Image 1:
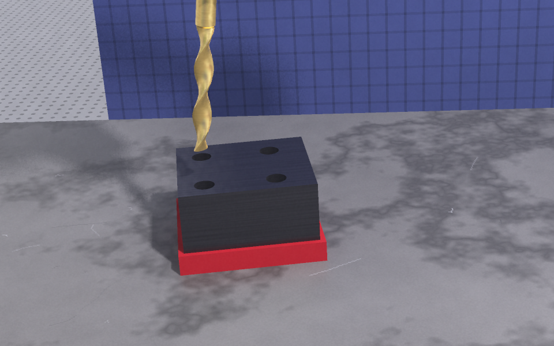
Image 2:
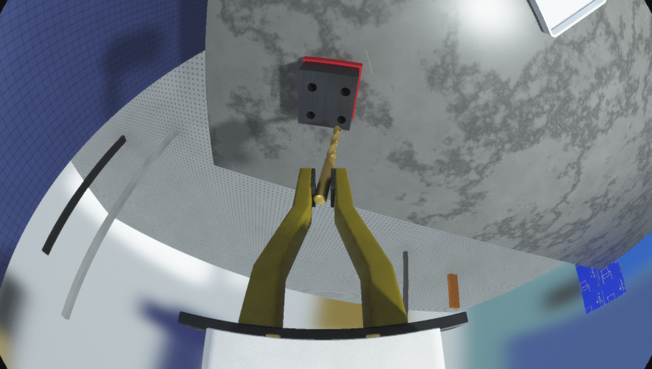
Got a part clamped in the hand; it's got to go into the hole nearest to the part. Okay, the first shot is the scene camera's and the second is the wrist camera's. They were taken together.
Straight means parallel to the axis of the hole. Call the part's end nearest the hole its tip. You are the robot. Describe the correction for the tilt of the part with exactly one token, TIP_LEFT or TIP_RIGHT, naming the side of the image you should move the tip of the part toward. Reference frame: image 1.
TIP_RIGHT

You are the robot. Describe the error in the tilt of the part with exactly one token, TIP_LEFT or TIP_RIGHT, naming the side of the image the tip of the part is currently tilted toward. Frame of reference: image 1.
TIP_LEFT

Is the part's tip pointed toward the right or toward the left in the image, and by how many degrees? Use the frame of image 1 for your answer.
Toward the left, 7.1°
